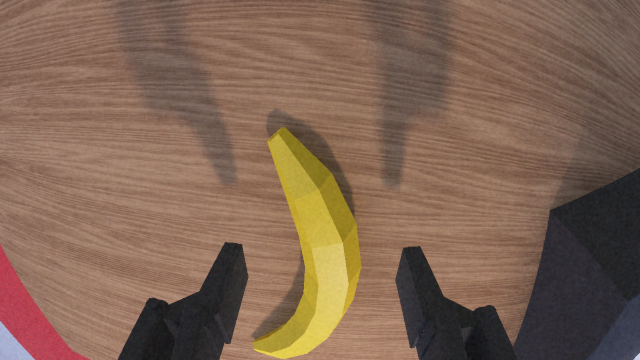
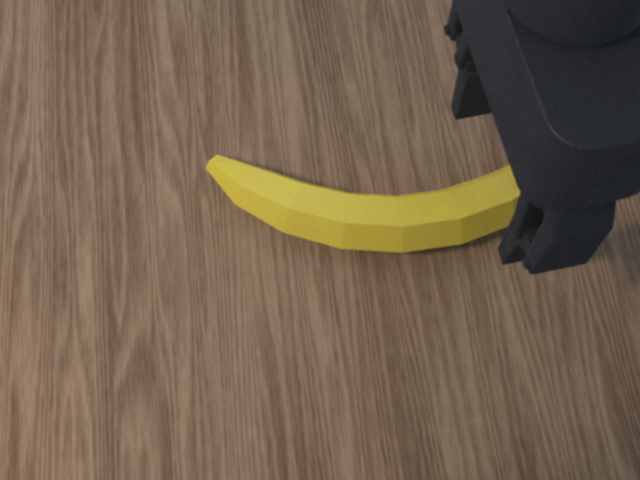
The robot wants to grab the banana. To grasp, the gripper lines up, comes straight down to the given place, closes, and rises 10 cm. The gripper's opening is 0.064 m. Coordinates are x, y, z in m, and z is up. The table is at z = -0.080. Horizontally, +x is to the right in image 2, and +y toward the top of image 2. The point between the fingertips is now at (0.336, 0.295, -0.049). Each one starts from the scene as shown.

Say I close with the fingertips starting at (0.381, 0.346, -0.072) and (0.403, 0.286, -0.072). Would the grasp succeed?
No

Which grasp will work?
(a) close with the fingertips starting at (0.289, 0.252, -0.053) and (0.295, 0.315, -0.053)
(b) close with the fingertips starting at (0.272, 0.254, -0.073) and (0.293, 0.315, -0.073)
(b)
